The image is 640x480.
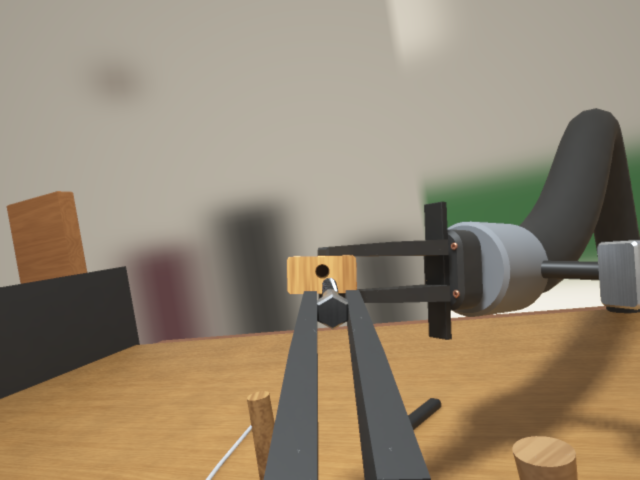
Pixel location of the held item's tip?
(329, 284)
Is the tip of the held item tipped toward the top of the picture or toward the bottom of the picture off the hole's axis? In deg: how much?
9° up
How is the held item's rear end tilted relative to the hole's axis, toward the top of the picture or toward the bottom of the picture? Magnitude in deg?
9° down
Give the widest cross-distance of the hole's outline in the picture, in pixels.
14
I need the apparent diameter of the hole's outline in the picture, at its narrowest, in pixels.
14
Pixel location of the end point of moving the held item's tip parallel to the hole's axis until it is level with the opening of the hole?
(328, 282)
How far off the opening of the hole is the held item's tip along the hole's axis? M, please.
Unclear when looking along the axis: roughly 0.0160 to 0.0420 m. A look from the side would settle it.
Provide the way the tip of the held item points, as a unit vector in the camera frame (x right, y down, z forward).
[0.00, -0.10, 1.00]
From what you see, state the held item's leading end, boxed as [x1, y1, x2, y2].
[322, 277, 336, 292]
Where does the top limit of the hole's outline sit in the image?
(322, 264)
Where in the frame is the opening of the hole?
(322, 271)
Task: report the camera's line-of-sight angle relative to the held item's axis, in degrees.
12
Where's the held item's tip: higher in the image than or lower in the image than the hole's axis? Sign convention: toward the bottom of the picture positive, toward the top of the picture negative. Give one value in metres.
0.0067
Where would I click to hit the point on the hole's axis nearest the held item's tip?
(322, 272)
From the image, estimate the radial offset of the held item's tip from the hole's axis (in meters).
0.0076
